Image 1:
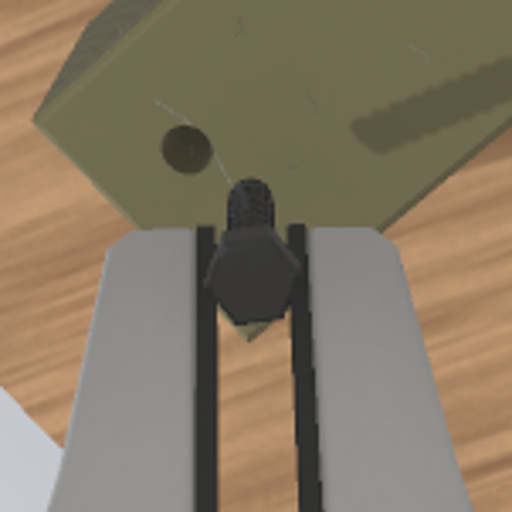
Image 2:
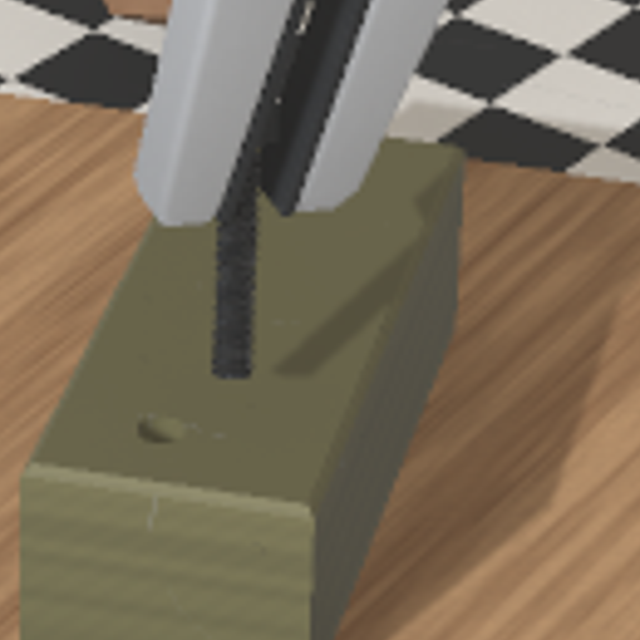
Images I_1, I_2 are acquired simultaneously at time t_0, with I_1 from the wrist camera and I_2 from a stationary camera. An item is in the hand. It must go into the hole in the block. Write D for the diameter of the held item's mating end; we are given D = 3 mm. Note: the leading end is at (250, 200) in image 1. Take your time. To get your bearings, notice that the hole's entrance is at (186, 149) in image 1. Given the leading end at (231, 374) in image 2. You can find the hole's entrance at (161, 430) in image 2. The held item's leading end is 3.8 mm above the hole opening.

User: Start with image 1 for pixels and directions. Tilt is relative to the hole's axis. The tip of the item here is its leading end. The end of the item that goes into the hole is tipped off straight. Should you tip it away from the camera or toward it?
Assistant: toward
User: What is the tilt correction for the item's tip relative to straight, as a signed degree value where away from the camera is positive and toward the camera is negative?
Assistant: -17°
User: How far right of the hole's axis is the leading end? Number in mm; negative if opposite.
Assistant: +5.0
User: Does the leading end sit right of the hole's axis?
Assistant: Yes
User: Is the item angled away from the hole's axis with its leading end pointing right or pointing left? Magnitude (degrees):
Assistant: Left, 4 degrees
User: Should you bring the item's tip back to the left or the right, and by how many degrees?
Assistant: The right, 4°
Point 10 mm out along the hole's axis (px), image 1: (155, 222)
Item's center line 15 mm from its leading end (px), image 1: (252, 260)
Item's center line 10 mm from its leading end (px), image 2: (237, 235)
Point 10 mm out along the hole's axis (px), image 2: (164, 308)
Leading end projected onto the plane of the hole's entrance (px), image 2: (230, 419)
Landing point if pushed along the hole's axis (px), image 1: (260, 173)
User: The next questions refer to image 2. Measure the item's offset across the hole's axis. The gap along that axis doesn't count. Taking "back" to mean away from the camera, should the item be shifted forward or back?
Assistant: forward
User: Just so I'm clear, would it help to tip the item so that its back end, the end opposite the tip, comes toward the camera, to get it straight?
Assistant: Yes
